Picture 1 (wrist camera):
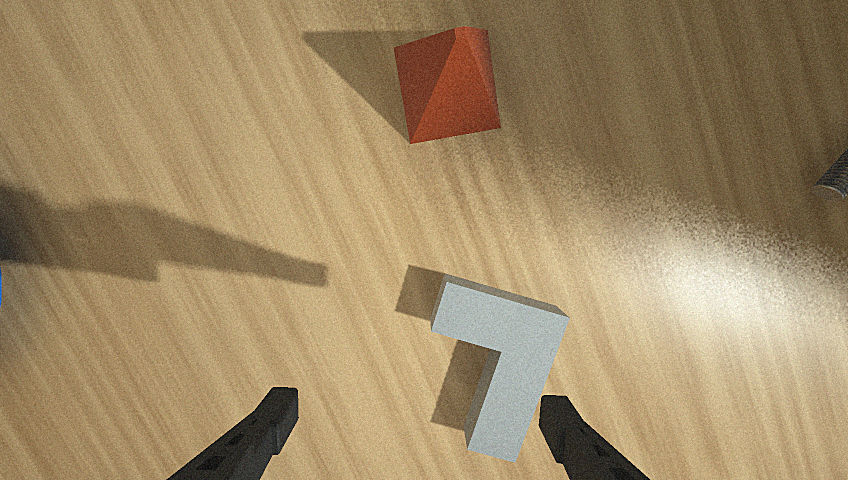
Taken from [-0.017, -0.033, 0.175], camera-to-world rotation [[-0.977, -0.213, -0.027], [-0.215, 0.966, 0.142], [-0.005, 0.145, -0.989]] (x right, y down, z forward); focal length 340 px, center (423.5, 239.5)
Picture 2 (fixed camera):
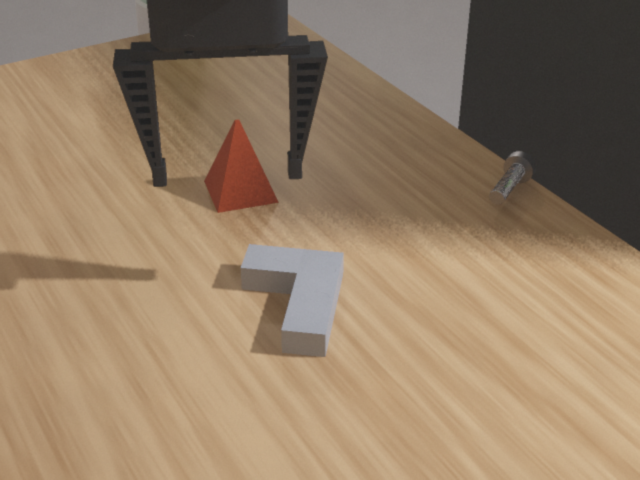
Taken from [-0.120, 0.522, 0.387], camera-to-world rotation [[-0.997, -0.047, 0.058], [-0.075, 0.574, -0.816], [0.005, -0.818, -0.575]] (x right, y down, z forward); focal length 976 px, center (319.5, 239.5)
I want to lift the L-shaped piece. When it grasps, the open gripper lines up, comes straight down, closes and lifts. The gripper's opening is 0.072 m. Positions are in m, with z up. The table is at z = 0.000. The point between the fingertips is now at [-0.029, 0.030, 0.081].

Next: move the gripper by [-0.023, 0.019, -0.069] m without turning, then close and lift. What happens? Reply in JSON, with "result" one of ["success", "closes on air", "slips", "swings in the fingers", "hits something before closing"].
{"result": "hits something before closing"}

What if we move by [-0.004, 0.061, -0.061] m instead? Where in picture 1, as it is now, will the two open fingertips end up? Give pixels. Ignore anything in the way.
[332, 438] and [475, 442]

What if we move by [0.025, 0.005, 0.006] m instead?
[202, 415] and [457, 423]

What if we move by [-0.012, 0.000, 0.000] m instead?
[339, 412] and [579, 419]
